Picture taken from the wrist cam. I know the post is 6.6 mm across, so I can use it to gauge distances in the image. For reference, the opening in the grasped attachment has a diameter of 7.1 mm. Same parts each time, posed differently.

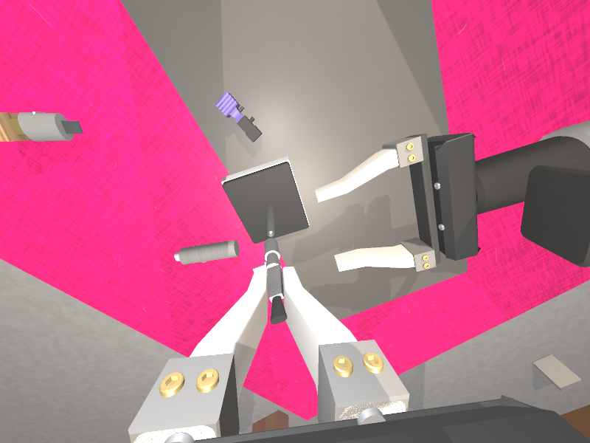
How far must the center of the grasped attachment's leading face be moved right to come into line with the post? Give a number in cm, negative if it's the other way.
0.0
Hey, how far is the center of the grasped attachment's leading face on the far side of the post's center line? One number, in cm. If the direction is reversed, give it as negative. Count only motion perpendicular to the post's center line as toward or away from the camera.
-0.3
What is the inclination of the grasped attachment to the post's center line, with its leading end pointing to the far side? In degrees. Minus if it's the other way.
9
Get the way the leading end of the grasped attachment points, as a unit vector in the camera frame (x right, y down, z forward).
[-0.16, -0.41, 0.90]

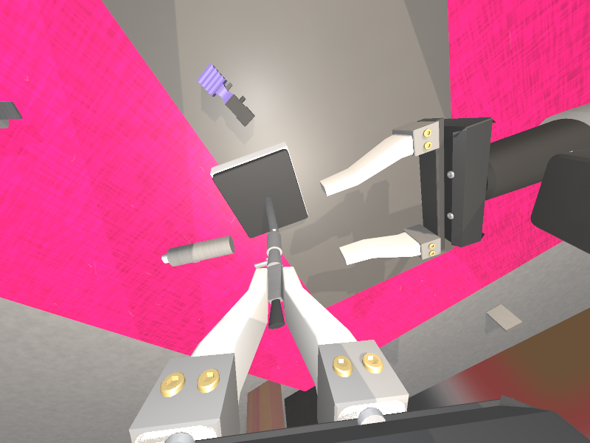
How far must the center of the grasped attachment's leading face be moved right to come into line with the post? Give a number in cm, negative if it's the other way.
0.1
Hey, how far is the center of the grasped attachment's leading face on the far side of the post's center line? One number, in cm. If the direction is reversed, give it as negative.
0.0
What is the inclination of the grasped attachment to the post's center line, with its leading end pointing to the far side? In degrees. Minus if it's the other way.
7
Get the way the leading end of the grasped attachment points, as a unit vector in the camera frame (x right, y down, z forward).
[-0.10, -0.55, 0.83]

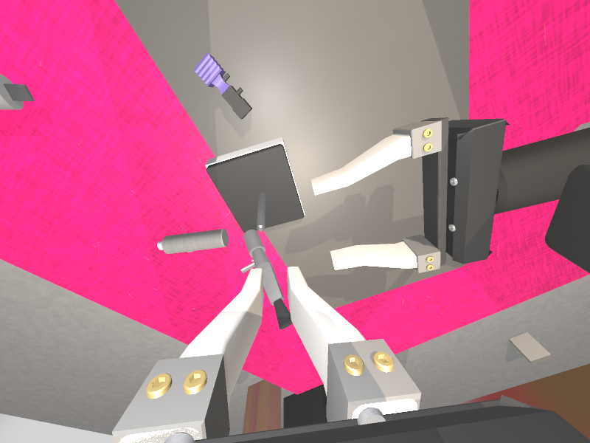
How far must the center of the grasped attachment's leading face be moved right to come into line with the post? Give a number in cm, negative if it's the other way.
0.7
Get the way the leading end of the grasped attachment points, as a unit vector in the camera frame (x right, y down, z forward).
[-0.41, -0.59, 0.69]

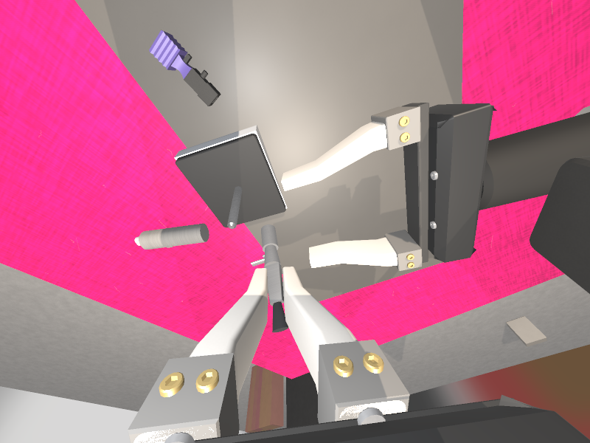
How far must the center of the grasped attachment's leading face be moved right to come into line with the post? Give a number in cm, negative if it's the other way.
-2.7
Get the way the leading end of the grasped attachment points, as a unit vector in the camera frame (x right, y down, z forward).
[-0.18, -0.69, 0.70]
